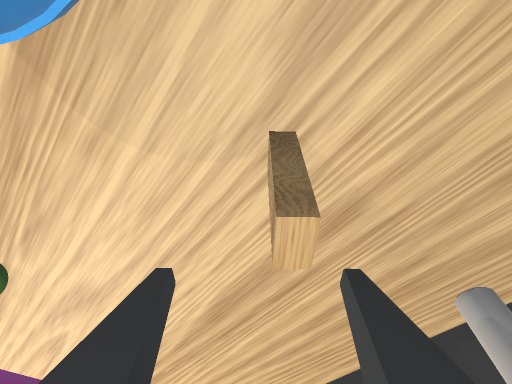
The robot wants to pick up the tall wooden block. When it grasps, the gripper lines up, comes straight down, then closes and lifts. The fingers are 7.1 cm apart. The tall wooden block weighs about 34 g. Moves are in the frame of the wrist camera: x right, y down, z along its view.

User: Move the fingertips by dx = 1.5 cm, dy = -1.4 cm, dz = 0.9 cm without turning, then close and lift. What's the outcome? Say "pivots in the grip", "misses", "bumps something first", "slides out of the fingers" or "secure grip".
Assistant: secure grip
